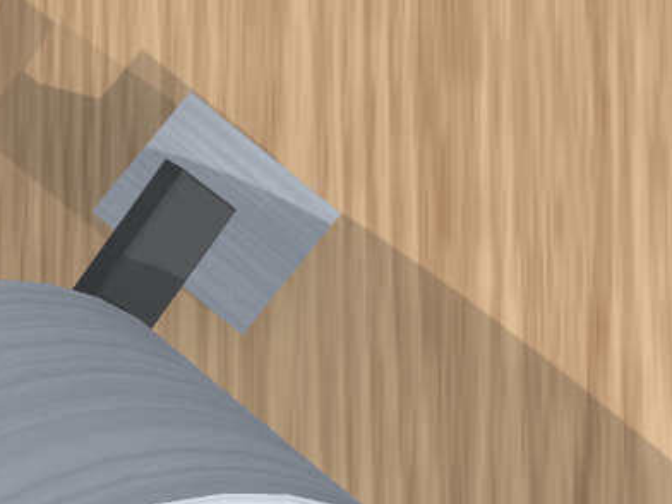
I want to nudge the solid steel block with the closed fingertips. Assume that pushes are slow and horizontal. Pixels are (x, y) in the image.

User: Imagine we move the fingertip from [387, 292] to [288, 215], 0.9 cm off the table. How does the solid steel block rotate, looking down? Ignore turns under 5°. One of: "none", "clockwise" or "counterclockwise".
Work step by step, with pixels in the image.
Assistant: In the image, it goes mostly left.
The center of mass is at [215, 217].
The push's line passes above the center of mass.
Pushing left, above the center of mass, turns it counterclockwise.
Answer: counterclockwise
